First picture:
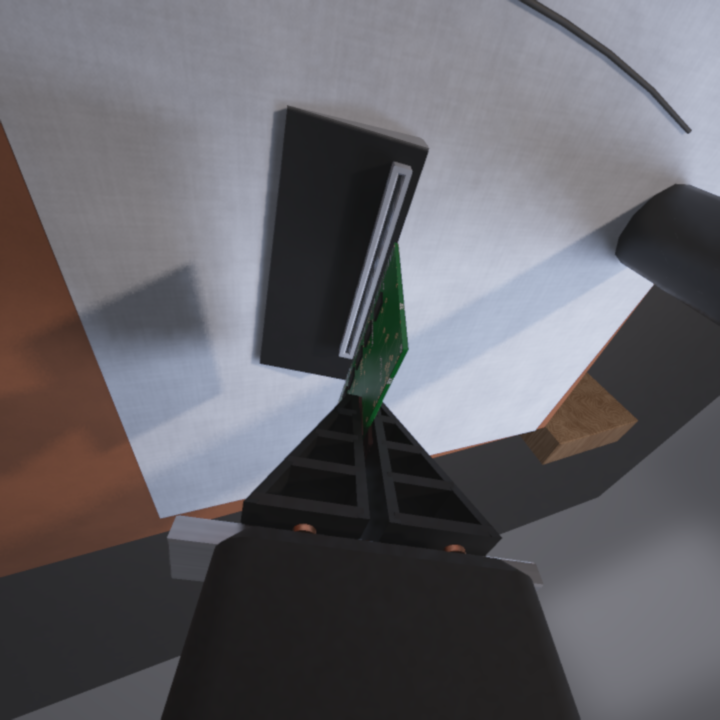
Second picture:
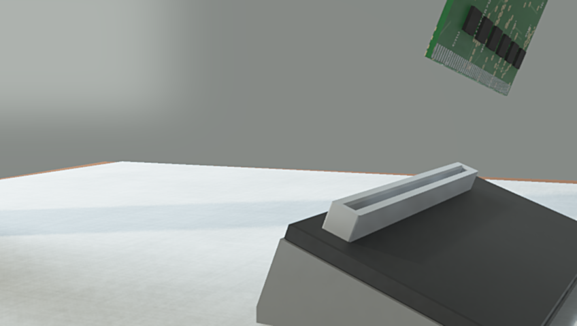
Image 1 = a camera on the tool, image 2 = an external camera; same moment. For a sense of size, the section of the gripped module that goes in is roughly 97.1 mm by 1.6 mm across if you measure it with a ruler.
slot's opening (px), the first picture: [369, 279]
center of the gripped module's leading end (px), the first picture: [361, 338]
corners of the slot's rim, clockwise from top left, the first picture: [397, 179], [402, 180], [349, 352], [345, 351]
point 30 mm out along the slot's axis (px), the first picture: [370, 313]
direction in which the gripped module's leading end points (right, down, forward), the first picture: [0.02, -0.73, 0.68]
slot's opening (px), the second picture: [419, 183]
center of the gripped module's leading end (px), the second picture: [473, 80]
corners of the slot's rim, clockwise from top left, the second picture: [348, 203], [461, 166], [467, 169], [357, 207]
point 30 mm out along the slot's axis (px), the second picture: [457, 87]
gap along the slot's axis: 32.4 mm
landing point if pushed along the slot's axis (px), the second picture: [433, 179]
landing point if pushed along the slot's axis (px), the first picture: [362, 300]
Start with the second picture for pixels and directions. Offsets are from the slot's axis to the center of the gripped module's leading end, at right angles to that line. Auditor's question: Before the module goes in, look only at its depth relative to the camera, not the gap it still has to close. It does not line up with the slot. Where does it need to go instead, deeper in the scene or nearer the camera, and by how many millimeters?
Nearer the camera, 12.0 mm
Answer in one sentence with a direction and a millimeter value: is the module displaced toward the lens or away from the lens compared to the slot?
It is displaced 12.0 mm away from the lens.
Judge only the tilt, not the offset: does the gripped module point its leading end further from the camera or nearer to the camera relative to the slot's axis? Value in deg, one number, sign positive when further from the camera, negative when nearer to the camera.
-6
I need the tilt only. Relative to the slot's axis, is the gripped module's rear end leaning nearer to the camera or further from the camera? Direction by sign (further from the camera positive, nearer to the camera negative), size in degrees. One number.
+6
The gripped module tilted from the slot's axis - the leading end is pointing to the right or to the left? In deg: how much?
1° left
